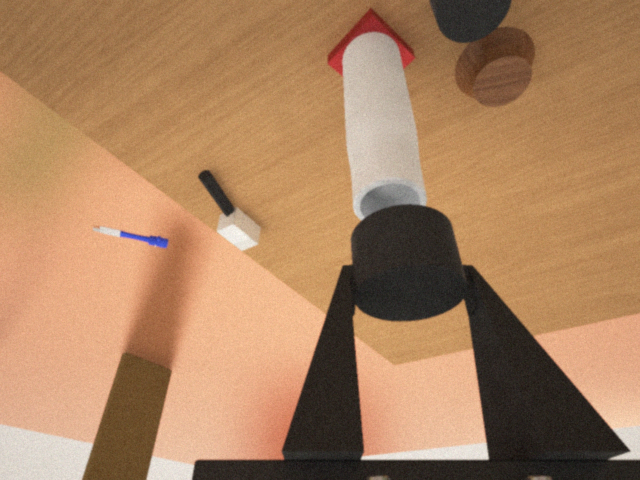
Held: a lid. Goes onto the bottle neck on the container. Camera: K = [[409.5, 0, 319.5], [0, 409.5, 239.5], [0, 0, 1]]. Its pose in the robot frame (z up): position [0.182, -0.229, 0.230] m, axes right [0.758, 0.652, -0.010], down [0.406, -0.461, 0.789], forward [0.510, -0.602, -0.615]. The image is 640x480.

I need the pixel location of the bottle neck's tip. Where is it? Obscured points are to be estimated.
(389, 205)

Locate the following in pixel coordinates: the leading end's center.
(400, 237)

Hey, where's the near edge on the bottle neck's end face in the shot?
(386, 180)

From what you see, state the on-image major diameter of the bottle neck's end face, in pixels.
71 px

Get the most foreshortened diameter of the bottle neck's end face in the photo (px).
47 px

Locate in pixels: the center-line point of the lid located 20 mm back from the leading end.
(408, 285)

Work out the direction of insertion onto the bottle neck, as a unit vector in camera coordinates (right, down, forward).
[0.01, -0.79, 0.61]

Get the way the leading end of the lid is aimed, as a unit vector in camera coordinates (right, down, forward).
[0.00, -0.79, 0.61]

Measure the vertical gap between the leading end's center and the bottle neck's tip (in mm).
24.8 mm

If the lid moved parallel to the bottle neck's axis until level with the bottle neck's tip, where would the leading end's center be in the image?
(393, 188)

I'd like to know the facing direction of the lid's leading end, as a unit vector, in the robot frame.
[-0.01, -0.01, -1.00]

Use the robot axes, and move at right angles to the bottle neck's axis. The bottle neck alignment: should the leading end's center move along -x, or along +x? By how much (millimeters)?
+x, 5.9 mm

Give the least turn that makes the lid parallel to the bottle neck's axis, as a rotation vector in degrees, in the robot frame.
[0, 0, 0]

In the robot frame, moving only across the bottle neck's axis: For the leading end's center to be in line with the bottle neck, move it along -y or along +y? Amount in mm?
-y, 7.5 mm

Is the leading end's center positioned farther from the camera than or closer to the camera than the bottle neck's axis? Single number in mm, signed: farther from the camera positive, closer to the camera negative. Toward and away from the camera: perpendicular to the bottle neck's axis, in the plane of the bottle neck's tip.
-9.2

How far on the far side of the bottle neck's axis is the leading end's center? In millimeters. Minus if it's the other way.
-9.2

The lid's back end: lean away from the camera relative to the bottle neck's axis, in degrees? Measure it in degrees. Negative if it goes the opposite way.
0

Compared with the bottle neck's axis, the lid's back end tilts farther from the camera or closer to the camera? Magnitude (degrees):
0 degrees

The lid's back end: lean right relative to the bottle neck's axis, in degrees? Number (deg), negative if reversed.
1

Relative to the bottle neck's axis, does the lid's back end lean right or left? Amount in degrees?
Right, 1 degree

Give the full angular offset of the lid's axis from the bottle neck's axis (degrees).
1 degree
